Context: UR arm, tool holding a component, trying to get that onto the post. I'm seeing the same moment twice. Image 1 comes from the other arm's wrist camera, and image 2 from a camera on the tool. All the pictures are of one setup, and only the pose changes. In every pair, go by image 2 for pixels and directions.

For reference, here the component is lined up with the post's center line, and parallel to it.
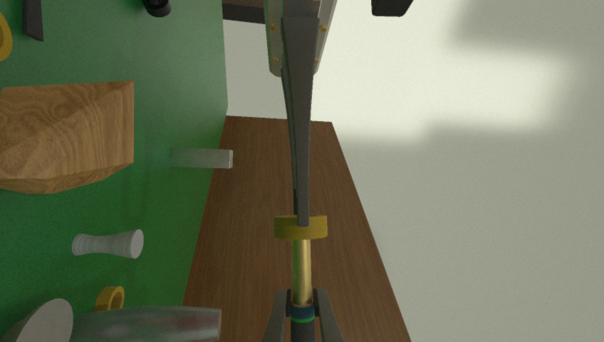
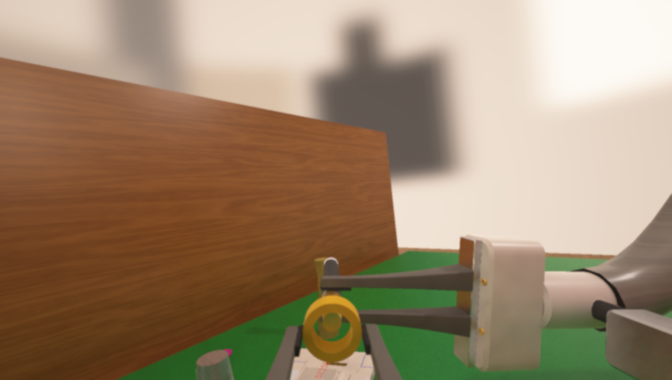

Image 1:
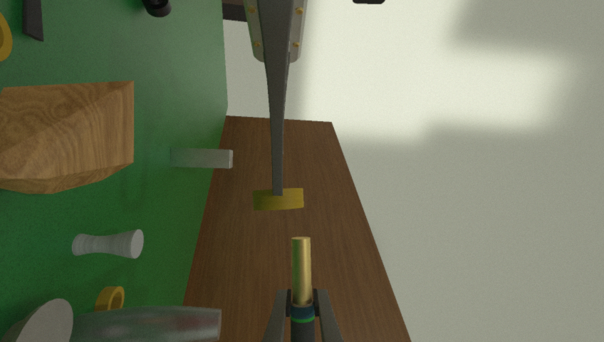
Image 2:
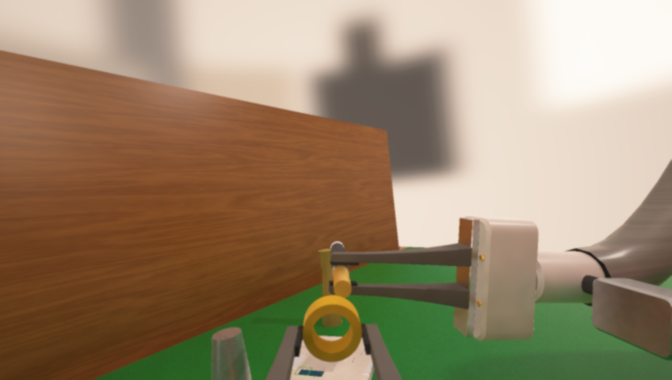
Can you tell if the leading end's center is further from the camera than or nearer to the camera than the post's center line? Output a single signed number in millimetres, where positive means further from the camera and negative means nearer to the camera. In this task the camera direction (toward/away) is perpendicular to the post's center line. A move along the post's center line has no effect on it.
12.2
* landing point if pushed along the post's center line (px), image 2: (331, 309)

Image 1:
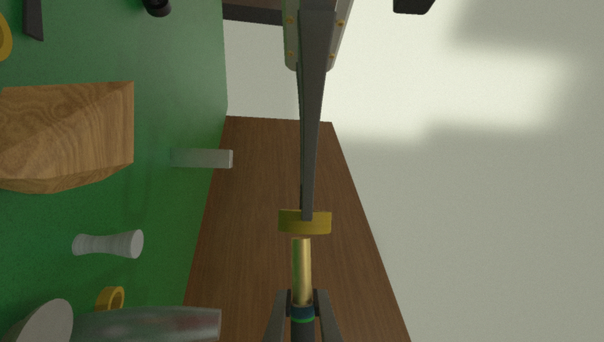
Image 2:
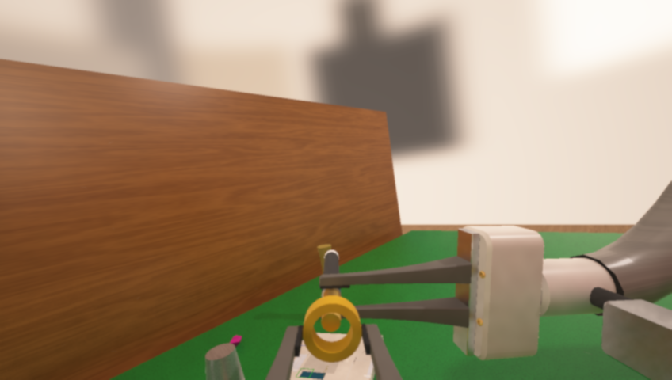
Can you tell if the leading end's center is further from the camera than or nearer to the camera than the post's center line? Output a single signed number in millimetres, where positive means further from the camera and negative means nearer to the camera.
-2.1
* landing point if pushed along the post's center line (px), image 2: (332, 319)

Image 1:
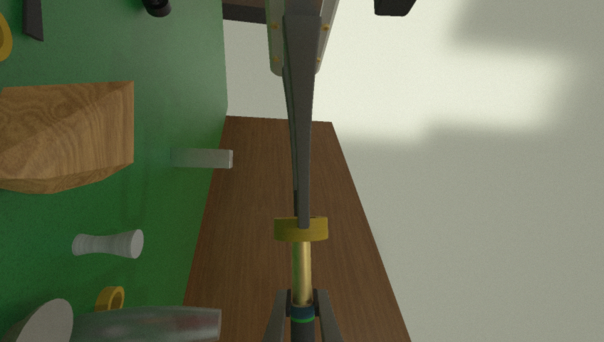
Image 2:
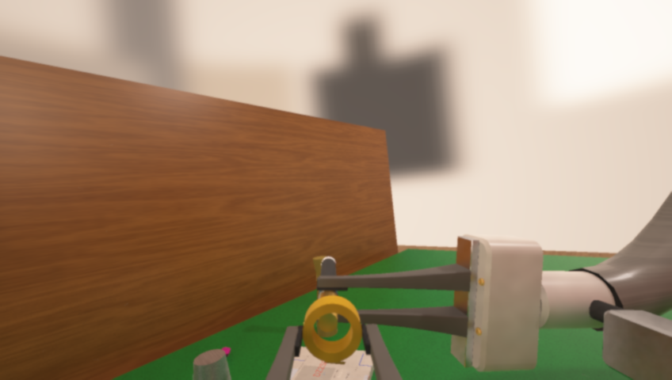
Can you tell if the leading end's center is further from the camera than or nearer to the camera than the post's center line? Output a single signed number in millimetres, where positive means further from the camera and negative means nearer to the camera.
0.0
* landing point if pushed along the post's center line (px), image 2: (332, 322)

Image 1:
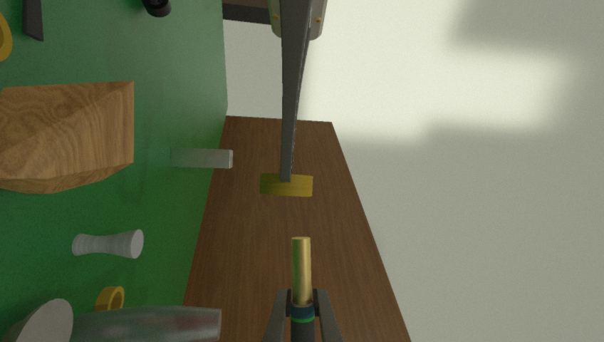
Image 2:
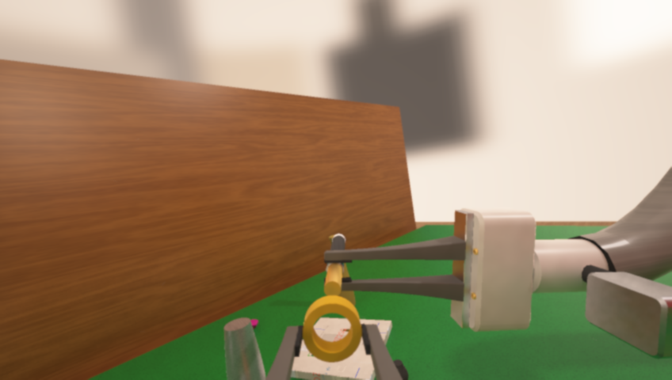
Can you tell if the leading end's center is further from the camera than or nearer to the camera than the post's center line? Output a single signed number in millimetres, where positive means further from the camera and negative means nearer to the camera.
8.2
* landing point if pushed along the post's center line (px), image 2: (334, 301)
